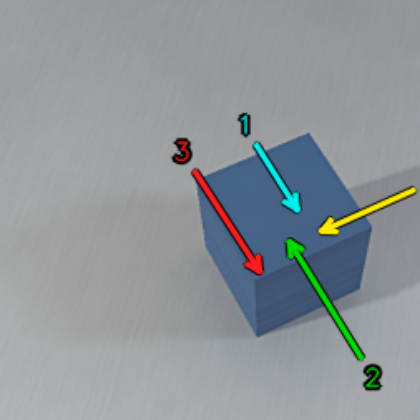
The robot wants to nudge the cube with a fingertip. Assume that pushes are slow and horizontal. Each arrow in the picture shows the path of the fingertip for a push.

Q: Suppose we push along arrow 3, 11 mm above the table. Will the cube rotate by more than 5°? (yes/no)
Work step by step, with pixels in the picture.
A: The push goes from [195, 171] to [259, 271].
In the picture, it goes mostly down.
The center of mass is at [282, 237]. Projected to the push's height, it's at [282, 251].
The push's line passes left of the center of mass.
Pushing down, left of the center of mass, turns it counterclockwise.
Answer: yes
